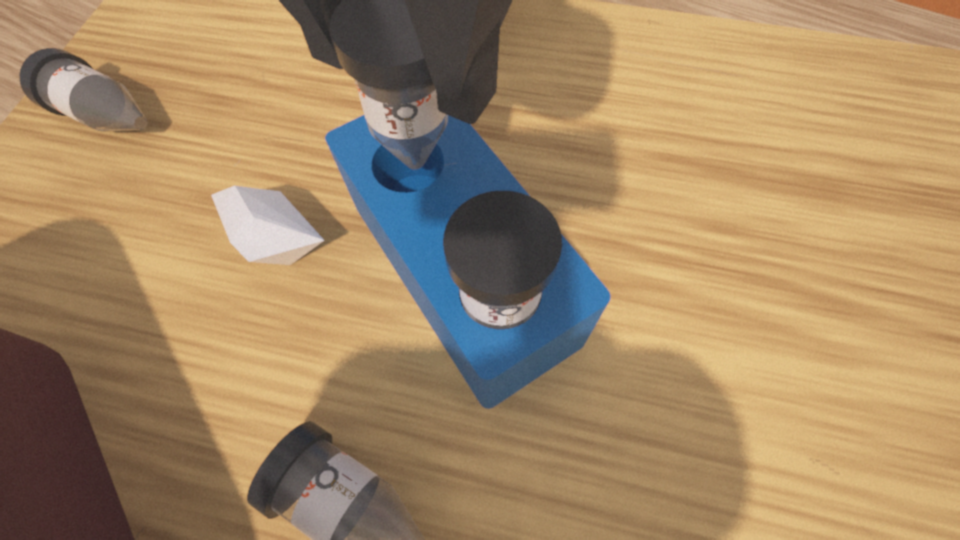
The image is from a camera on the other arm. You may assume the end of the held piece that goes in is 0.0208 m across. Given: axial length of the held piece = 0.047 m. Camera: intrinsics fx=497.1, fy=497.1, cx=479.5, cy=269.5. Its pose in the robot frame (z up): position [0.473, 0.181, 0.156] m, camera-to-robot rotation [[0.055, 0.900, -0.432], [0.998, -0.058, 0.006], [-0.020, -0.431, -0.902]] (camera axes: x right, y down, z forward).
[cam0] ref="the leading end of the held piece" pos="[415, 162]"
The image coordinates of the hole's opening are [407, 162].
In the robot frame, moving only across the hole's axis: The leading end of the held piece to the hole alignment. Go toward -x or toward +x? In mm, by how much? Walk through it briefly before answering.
Move to the right ≈ -2.2 mm, along [-0.18, 0.98, 0.00]
Move away from the viewer ≈ 0.7 mm, along [-0.98, -0.18, 0.00]
x: -2.2 × -0.18 + 0.7 × -0.98 = -0.3 mm
Answer: -x, 0.3 mm
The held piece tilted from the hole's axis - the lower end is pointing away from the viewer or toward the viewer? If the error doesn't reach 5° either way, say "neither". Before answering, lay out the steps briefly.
If it were straight, the held piece would be seen about 39° from end-on
It's seen about 37° from end-on
Its tail end leans 39 - 37 = 2° toward the viewer, so its lower end points away from the viewer
Answer: neither
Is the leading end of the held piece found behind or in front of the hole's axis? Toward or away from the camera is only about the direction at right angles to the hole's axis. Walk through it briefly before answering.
Lower end at [415, 162], hole at [407, 162]
Gap along the axis ≈ 0.2 mm
Pushed straight in, it lands at [415, 162]
Its miss has a component of 2.0 px toward the viewer
Scale that way ≈ 2.73 px/mm
Offset = 2.0 / 2.73 = 0.7 mm
Answer: In front
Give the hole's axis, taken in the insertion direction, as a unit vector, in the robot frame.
[0.00, 0.00, -1.00]
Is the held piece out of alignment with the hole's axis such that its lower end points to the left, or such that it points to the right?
Left
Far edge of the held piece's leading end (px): [413, 155]
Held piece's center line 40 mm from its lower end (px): [395, 50]
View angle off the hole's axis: 39°
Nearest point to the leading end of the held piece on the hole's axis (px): [407, 161]
